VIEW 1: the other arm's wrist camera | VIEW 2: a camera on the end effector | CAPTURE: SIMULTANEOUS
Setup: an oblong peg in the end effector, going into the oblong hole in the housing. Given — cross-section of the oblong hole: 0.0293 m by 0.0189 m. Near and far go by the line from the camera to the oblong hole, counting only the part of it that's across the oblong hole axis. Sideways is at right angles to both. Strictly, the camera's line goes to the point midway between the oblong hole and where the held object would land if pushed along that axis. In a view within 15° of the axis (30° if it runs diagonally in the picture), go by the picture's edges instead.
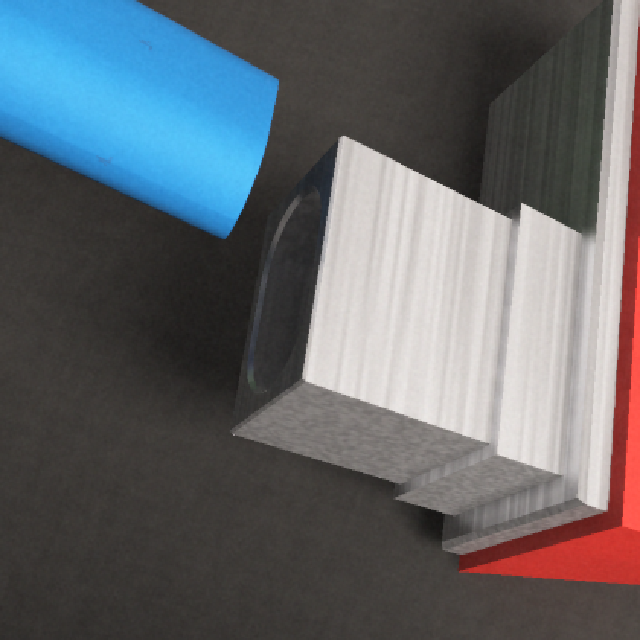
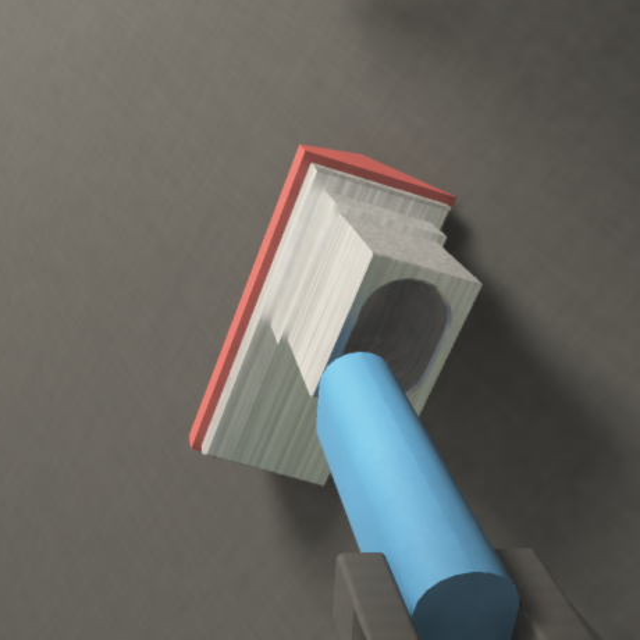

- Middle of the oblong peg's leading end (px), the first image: (250, 158)
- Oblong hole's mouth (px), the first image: (282, 289)
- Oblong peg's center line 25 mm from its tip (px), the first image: (46, 54)
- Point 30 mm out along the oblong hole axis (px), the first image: (49, 197)
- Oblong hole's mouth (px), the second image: (395, 342)
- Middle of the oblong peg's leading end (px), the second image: (354, 403)
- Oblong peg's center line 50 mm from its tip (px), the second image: (448, 608)
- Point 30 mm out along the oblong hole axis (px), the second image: (446, 417)
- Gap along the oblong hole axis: 9.5 mm
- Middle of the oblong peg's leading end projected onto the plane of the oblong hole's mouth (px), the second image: (342, 381)
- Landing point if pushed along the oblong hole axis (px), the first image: (317, 189)
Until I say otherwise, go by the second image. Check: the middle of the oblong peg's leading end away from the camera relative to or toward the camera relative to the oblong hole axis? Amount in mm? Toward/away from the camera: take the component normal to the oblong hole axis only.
Away, 2.6 mm
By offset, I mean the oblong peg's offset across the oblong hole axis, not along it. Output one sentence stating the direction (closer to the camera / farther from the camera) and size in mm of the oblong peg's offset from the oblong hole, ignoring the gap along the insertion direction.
The oblong peg is 2.6 mm farther from the camera.
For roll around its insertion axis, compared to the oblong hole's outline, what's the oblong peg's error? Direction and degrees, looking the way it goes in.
Counterclockwise 19°
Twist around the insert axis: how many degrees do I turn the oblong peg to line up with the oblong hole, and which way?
19°, clockwise
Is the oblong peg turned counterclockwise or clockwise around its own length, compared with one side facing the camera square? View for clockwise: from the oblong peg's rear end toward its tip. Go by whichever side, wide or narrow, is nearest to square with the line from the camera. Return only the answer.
Clockwise
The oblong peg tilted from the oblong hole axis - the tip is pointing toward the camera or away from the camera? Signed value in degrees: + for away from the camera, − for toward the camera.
-6
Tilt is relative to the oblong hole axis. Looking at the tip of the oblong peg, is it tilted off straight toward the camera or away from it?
Toward
